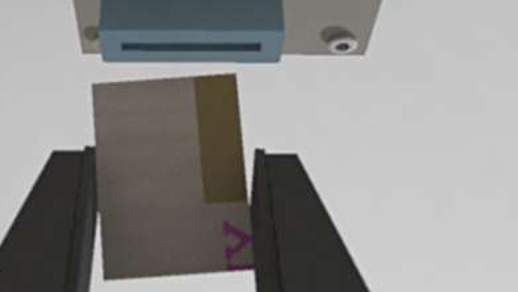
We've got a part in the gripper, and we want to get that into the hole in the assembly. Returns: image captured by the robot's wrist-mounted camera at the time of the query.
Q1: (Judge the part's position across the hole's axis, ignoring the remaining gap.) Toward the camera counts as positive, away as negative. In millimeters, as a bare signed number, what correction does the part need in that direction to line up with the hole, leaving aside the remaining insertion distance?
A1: -3.6
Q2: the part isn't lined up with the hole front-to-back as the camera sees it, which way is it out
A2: forward, toward the camera
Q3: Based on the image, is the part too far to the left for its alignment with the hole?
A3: Yes
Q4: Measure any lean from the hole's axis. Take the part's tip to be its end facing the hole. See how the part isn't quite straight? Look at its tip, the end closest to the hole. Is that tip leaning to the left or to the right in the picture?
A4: Left
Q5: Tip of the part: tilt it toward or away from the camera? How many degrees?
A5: Away, 19°
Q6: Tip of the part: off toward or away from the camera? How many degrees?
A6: Toward, 19°
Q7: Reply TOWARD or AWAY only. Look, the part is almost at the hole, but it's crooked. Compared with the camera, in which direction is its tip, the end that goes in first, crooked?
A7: TOWARD
